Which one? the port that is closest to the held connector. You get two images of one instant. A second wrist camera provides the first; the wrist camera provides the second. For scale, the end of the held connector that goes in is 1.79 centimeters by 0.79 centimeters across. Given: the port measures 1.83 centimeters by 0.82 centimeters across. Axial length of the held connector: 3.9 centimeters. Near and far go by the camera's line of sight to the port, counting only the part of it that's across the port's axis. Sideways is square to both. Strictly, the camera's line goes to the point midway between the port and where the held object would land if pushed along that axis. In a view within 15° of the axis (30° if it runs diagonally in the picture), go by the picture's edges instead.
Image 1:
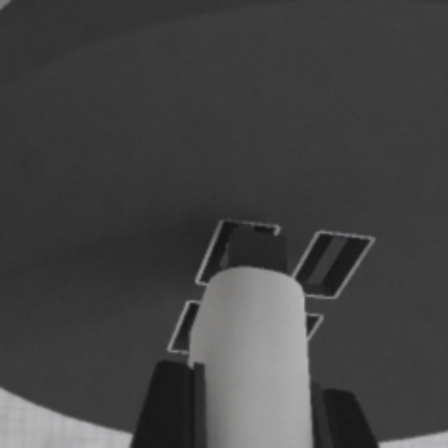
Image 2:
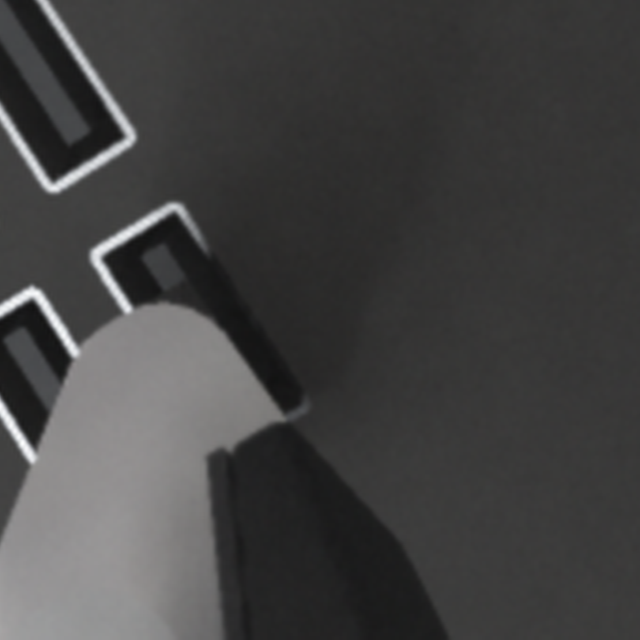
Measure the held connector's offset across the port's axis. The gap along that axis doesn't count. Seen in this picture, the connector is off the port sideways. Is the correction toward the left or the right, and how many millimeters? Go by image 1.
Toward the left, 1.4 mm
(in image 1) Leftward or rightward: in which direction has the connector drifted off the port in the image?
Rightward
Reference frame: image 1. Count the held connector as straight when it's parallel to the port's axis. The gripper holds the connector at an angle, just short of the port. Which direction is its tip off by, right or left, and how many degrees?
Right, 3 degrees
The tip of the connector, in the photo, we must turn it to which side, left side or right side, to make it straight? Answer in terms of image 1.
left
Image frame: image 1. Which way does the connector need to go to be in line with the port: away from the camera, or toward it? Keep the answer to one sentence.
It needs to go away from the camera.
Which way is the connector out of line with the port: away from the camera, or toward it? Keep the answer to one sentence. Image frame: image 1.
It is out of line toward the camera.
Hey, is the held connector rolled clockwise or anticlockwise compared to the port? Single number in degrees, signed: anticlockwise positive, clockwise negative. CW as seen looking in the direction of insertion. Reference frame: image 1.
1
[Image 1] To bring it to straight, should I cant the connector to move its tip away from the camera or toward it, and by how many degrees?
Tip toward the camera, 5°
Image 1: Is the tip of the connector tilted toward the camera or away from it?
away
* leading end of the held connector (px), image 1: x=245, y=267
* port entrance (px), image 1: x=235, y=255
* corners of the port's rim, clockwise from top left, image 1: x=223, y=220, x=276, y=227, x=246, y=287, x=198, y=281
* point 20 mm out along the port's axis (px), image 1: x=241, y=386
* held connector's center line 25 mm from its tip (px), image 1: x=244, y=439
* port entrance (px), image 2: x=199, y=328
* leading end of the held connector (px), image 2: x=213, y=395
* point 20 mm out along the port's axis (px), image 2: x=137, y=451
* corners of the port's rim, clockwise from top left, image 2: x=97, y=256, x=176, y=208, x=304, y=403, x=222, y=448
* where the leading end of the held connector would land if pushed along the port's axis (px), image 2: x=223, y=372
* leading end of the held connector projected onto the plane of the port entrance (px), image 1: x=243, y=242
